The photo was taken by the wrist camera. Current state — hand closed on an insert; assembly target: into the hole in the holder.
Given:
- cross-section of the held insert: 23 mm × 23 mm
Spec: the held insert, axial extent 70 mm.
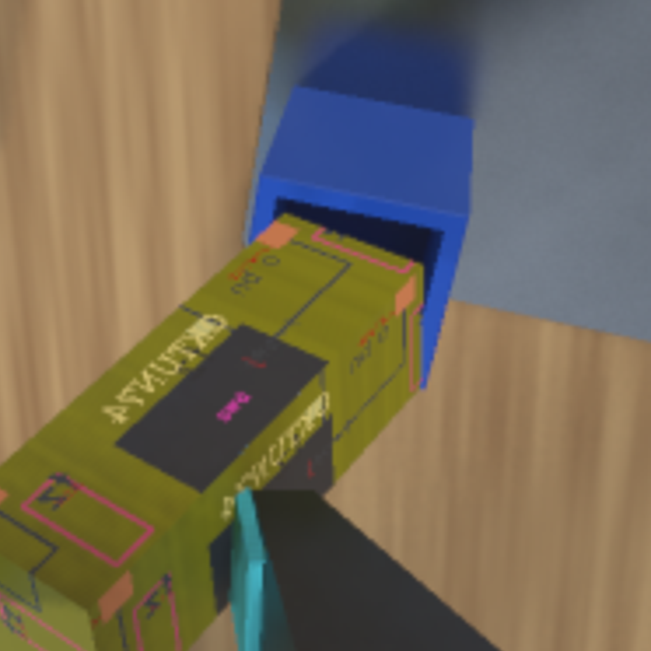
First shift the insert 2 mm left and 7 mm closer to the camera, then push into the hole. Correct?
Not yet. That move goes the wrong way. Swing the insert's rear end 25° right and 16° closer to the camera, pivoting on its tip. Twist it 7° clockwise, as seen from its rear end. Shift the insert 2 mm left and 7 mm farther from the camera. Then push it straight in.

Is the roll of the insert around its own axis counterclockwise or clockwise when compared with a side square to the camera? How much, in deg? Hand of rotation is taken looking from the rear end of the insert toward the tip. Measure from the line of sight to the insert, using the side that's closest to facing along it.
33° counterclockwise
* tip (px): (352, 300)
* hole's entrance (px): (344, 285)
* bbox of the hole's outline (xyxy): [251, 196, 444, 371]
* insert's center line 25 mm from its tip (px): (252, 400)
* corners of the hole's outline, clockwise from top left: (276, 196), (444, 230), (409, 371), (251, 335)
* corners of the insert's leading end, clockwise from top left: (284, 213), (423, 265), (420, 387), (290, 330)
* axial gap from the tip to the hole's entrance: 16 mm
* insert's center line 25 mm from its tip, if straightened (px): (334, 393)
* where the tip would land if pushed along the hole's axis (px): (362, 251)
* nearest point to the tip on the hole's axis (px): (333, 336)
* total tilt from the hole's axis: 29°
